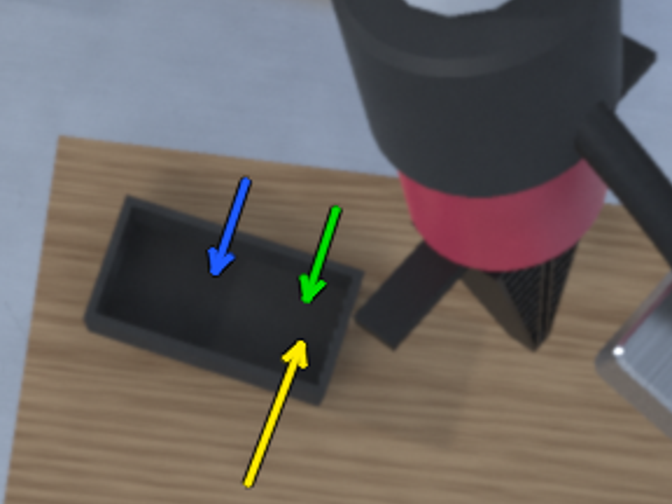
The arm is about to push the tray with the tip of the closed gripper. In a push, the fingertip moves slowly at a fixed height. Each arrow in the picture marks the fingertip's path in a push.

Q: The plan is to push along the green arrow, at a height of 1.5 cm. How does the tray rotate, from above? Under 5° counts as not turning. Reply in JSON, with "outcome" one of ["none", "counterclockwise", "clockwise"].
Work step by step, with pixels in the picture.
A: The push goes from (336, 209) to (306, 298).
In the picture, it goes mostly down.
The center of mass is at (223, 303).
The push's line passes right of the center of mass.
Pushing down, right of the center of mass, turns it clockwise.
Answer: {"outcome": "clockwise"}
